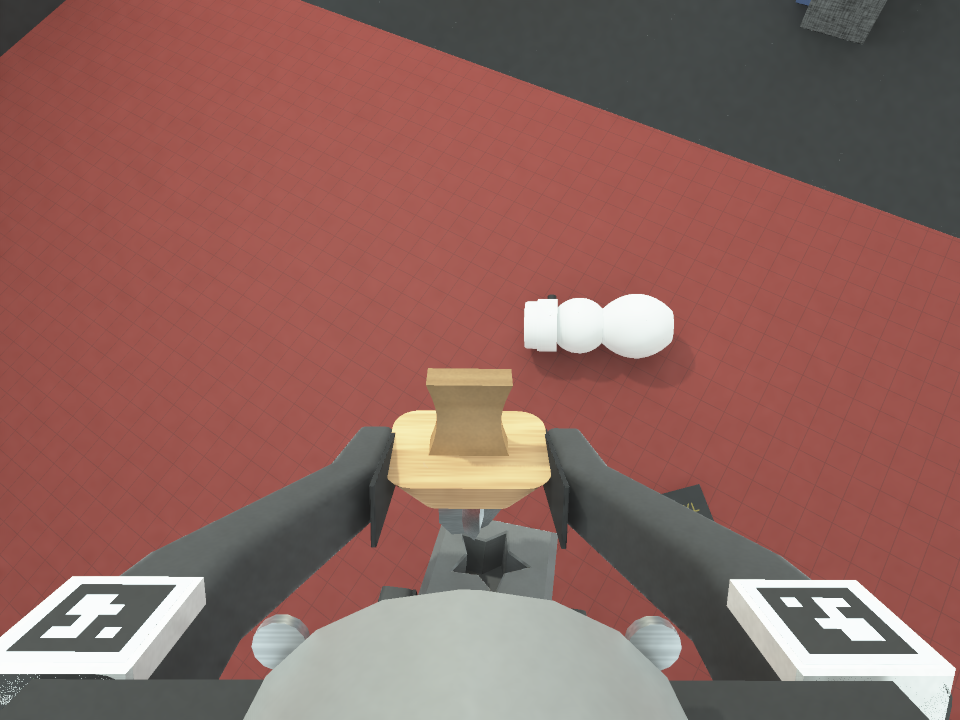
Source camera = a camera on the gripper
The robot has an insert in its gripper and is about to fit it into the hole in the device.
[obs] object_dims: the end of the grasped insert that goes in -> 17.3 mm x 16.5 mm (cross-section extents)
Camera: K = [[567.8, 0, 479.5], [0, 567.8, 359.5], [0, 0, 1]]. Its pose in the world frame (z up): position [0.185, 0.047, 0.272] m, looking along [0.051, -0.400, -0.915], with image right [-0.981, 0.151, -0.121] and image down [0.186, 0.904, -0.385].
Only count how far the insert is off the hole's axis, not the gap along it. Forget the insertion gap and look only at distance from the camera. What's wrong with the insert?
Too close to the camera.
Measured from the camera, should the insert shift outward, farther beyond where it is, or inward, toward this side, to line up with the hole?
Outward
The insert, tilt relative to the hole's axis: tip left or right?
right
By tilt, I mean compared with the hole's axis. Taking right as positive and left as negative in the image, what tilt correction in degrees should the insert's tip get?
-4°
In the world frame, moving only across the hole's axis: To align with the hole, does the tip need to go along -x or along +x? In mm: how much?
6.9 mm -x
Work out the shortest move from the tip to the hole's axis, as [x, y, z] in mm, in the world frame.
[-6.9, -0.8, -2.8]
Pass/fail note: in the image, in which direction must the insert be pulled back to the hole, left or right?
Right
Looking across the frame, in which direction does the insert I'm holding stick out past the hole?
To the left.
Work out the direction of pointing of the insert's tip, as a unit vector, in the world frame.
[0.20, 0.55, -0.81]
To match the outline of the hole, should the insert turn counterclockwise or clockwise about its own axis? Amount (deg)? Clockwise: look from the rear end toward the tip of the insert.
11° clockwise
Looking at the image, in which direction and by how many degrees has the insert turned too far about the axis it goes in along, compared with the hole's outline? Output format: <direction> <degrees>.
counterclockwise 11
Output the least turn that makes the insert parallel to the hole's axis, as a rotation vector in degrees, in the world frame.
[0, -3, -2]
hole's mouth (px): (488, 558)
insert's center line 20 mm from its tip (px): (468, 469)
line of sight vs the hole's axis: 40°
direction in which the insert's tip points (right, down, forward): [-0.02, 0.85, 0.53]
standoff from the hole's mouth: 15.8 mm
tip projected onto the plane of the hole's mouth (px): (464, 564)
